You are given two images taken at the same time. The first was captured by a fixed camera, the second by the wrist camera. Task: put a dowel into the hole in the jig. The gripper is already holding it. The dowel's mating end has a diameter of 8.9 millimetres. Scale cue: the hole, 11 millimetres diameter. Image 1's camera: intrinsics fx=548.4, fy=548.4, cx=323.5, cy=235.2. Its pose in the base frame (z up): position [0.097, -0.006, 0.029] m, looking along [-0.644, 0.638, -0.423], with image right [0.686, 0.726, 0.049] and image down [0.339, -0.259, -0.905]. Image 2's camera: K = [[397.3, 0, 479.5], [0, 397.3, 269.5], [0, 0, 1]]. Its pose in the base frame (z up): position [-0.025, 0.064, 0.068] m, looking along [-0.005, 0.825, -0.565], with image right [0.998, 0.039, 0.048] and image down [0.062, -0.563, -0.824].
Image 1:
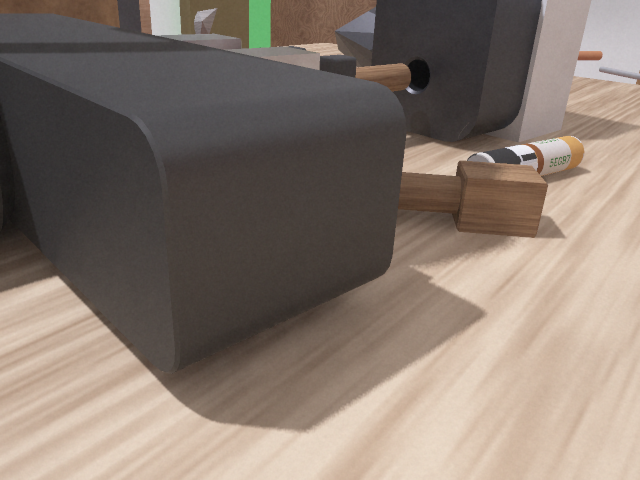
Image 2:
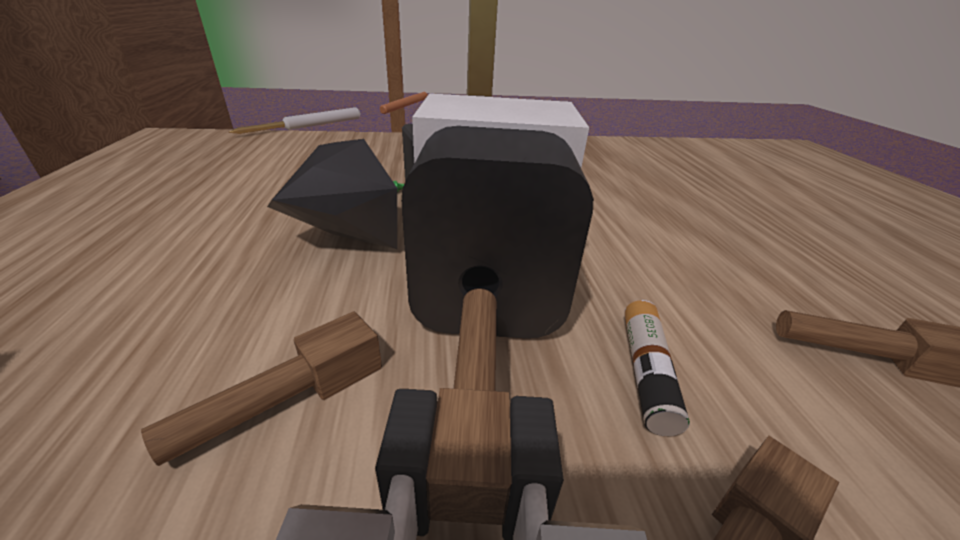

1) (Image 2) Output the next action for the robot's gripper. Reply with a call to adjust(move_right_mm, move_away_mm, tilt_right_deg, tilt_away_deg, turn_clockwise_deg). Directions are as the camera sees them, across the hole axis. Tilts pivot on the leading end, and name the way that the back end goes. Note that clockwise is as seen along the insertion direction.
adjust(-0.2, 0.2, 0, 0, 0)
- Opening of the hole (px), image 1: (415, 75)
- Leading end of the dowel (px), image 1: (400, 76)
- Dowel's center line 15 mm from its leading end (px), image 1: (371, 80)
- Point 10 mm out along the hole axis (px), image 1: (397, 77)
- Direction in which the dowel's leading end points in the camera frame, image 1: [0.73, -0.26, 0.64]
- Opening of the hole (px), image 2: (480, 284)
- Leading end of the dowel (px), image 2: (479, 302)
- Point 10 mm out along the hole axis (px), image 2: (479, 306)
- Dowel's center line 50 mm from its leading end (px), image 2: (468, 490)
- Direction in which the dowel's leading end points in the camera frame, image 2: [0.04, -0.56, 0.83]
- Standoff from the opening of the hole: 8 mm
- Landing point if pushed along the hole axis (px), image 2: (481, 283)
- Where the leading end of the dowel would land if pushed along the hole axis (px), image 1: (416, 75)
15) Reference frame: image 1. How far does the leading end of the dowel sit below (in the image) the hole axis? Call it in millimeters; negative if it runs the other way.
0
